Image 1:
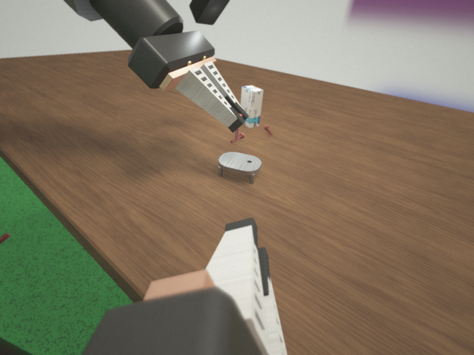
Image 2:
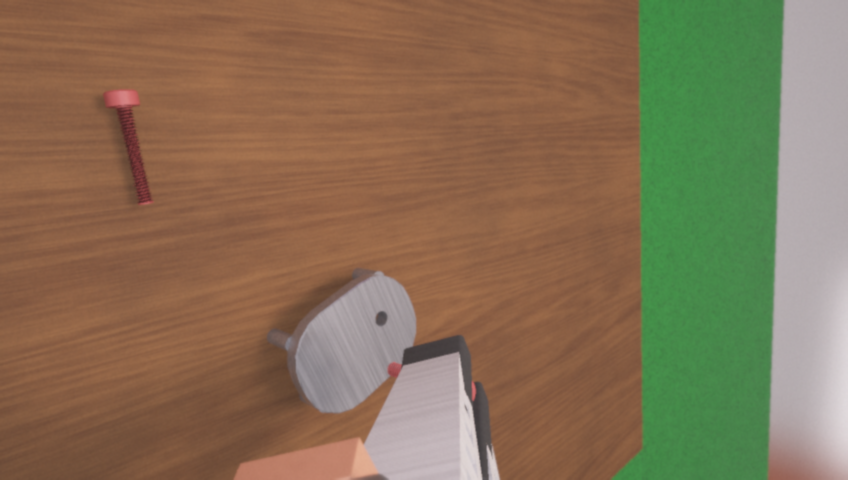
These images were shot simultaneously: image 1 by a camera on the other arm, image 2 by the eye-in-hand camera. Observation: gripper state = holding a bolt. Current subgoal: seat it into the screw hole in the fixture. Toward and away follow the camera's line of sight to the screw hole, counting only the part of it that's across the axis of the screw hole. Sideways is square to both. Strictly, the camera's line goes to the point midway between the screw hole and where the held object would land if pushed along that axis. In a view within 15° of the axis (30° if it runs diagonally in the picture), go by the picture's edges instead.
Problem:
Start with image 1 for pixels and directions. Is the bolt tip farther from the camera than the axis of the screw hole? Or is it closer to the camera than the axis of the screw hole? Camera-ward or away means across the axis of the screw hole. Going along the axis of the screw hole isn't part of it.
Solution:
Farther
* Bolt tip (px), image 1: [236, 140]
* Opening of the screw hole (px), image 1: [249, 161]
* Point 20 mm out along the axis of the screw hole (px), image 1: [251, 145]
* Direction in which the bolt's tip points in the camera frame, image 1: [-0.08, 0.83, 0.55]
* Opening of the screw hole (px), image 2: [381, 318]
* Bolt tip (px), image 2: [392, 368]
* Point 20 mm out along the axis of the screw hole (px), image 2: [422, 330]
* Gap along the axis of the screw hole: 23 mm
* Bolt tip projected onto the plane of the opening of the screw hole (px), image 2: [345, 350]
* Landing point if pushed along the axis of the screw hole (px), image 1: [235, 158]

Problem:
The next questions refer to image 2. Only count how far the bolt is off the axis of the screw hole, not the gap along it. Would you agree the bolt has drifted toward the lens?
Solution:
Yes

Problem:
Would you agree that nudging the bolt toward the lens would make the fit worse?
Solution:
Yes
